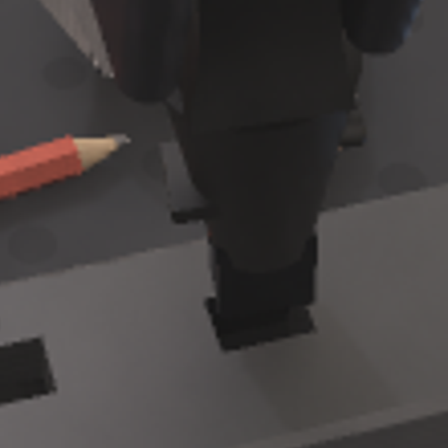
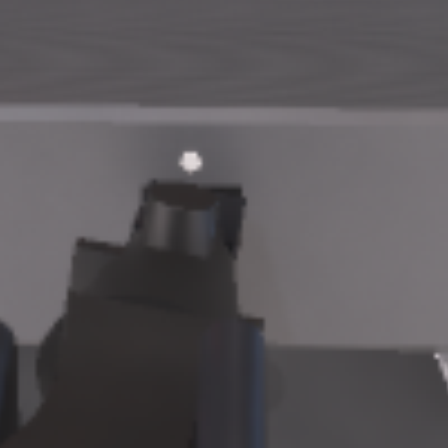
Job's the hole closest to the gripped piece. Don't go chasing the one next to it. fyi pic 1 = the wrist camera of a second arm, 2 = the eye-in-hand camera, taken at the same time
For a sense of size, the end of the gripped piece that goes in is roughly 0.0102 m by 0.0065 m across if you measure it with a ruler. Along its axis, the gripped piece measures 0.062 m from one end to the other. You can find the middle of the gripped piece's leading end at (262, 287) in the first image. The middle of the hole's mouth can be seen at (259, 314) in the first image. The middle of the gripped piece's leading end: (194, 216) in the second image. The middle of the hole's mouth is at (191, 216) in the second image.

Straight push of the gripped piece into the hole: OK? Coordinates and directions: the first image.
Not yet. Tilt the gripped piece's tail end 6° right, pivoting on its leading end. Twist it 8° counterclockwise, as seen from its tail end. Shift the gripped piece 0.16 cm to the near side. Then push it straight in.
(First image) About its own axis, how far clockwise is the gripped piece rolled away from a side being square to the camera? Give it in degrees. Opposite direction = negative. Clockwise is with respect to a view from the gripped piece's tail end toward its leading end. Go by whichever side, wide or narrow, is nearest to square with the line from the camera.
-10
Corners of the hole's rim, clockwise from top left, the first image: (203, 299), (296, 277), (316, 330), (222, 353)
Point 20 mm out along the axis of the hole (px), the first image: (279, 212)
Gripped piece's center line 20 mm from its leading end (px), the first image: (260, 175)
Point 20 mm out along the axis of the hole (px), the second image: (183, 309)
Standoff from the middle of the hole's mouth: 0.32 cm
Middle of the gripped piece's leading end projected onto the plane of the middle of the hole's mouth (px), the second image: (195, 203)
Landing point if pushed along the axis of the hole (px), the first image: (259, 302)
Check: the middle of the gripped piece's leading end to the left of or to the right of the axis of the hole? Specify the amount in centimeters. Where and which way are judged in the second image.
Right, 0.03 cm
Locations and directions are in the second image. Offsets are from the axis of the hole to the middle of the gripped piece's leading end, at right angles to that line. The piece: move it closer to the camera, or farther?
Farther
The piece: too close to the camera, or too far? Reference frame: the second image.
Too close
